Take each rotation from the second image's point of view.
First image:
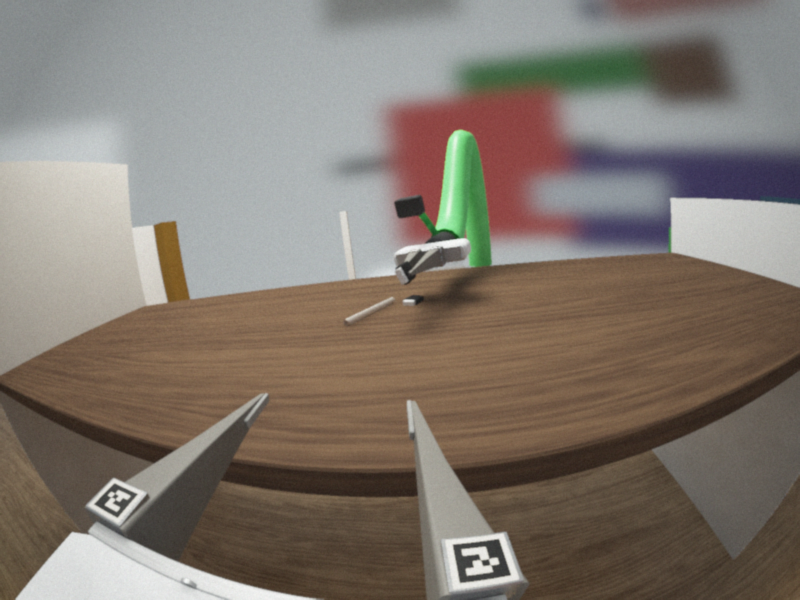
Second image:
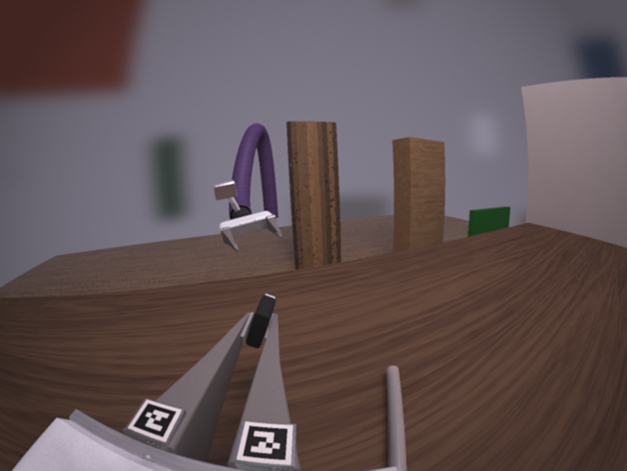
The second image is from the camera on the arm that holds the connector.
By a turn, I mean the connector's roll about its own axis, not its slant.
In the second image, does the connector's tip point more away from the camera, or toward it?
away

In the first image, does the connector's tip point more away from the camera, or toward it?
toward

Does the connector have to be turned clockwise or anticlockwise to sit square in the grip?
anticlockwise
